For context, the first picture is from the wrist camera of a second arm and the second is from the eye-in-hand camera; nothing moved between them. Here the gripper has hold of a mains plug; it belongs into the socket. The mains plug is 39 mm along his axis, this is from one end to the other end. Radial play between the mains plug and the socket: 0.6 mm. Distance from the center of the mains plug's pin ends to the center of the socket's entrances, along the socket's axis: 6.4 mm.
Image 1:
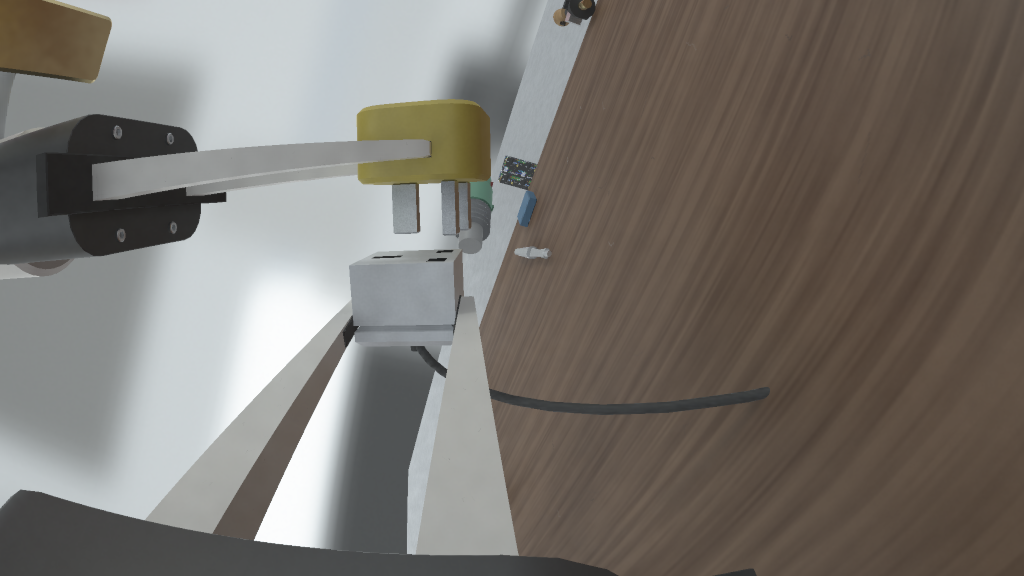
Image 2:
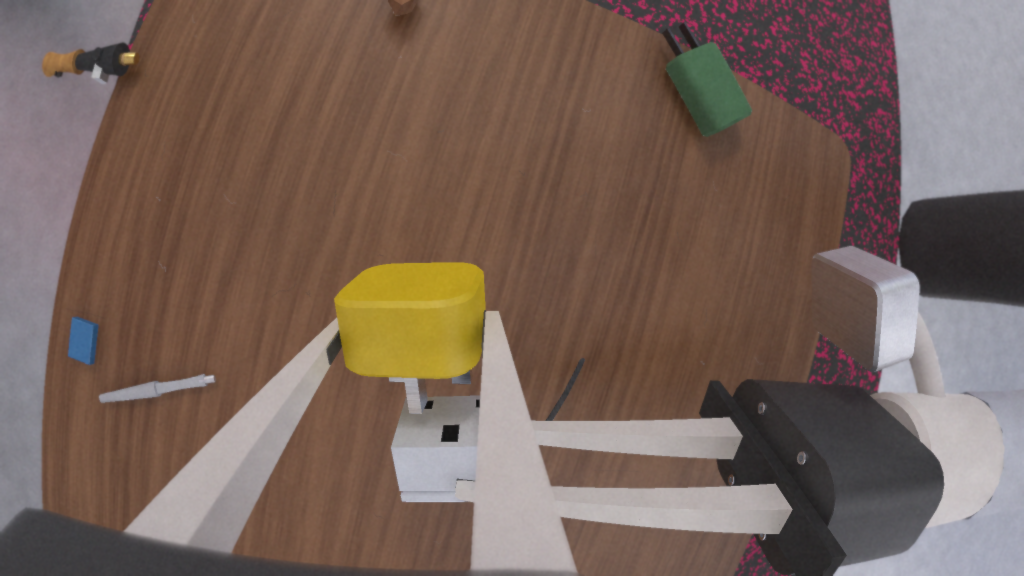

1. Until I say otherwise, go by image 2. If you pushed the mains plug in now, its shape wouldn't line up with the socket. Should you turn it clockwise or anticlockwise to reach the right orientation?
Turn it anticlockwise.
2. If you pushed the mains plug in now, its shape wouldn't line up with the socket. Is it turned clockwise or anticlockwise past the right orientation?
It's turned clockwise past it.
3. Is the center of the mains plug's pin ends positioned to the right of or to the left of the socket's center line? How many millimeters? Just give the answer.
Left, 8.0 mm
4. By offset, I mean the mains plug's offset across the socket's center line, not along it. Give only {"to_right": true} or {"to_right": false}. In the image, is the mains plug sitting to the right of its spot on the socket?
{"to_right": false}
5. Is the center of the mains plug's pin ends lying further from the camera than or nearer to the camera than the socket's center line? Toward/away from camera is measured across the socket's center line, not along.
Further
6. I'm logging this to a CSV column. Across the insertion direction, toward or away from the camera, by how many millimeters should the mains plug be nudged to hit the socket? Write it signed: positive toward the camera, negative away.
6.2
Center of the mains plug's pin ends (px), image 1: (429, 232)
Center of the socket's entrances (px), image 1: (410, 256)
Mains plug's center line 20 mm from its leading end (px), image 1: (427, 170)
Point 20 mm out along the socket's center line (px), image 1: (408, 190)
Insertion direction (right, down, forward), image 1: [0.02, 0.98, 0.18]
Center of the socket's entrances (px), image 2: (452, 419)
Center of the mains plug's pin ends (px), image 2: (424, 395)
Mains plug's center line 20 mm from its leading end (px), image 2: (417, 339)
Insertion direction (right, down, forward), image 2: [0.03, 0.95, 0.32]
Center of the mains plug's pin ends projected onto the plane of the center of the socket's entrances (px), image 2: (426, 412)
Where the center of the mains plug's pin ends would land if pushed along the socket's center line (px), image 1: (430, 252)
